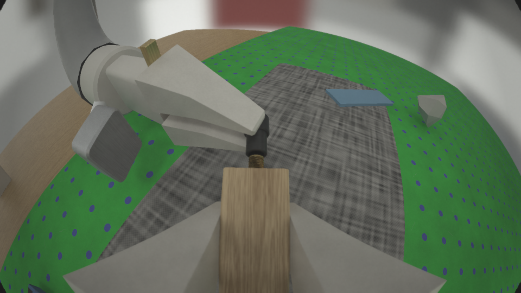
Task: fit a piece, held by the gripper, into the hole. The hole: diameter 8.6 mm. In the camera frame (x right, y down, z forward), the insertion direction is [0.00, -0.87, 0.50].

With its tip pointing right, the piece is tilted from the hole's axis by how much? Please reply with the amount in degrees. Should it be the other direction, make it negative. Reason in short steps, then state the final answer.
Tip at (256, 157)
50 mm back along its center line: (254, 260)
If it were straight, that would be at (255, 260)
The difference has a component of 0.8 px left
At about 2.32 px/mm, that's 0.8 / 2.32 = 0.3 mm
Its back end leans asin(0.3 / 50) = 0° that way
Answer: 0
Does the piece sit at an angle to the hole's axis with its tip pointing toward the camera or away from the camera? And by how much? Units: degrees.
Toward, 1°
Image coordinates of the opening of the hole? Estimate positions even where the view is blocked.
(256, 154)
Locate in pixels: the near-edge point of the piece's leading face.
(256, 154)
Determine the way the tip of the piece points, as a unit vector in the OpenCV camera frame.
[0.01, -0.87, 0.49]
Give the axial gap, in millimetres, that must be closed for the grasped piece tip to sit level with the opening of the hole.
2.4 mm
